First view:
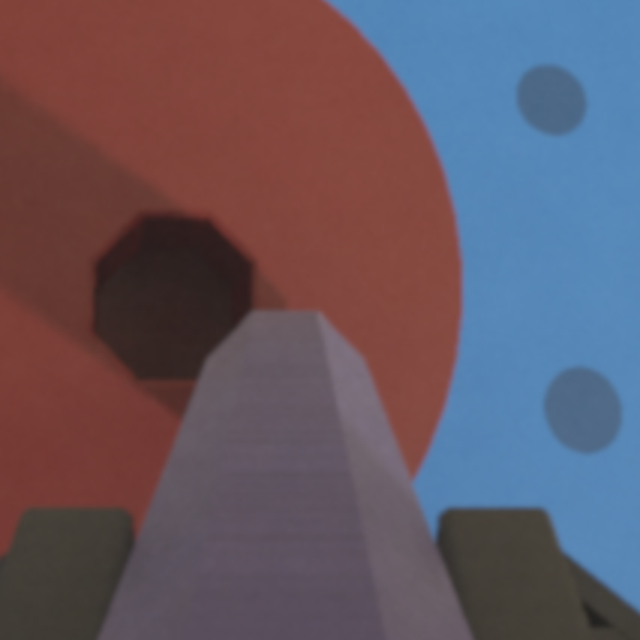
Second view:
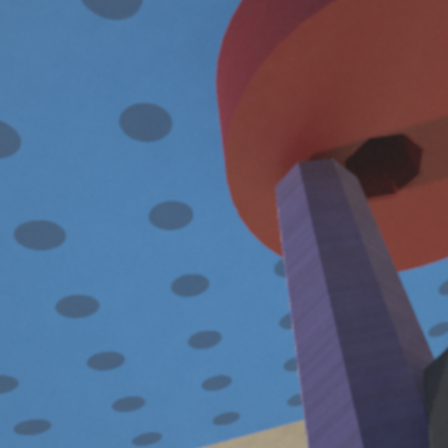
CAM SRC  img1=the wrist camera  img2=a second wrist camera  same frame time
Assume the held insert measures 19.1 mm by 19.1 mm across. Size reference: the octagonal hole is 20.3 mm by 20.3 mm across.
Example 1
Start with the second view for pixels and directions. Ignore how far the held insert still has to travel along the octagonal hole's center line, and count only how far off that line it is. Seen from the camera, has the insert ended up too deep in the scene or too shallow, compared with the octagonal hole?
Too shallow
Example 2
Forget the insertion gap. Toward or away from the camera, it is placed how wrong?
Too much toward the camera
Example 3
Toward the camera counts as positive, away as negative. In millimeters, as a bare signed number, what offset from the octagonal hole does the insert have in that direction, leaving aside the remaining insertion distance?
3.8
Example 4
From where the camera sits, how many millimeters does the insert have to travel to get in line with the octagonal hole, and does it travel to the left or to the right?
17.6 mm, to the right
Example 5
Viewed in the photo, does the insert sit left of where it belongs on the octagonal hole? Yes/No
Yes
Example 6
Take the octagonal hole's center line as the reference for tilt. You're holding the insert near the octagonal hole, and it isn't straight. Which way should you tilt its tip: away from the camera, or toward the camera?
toward
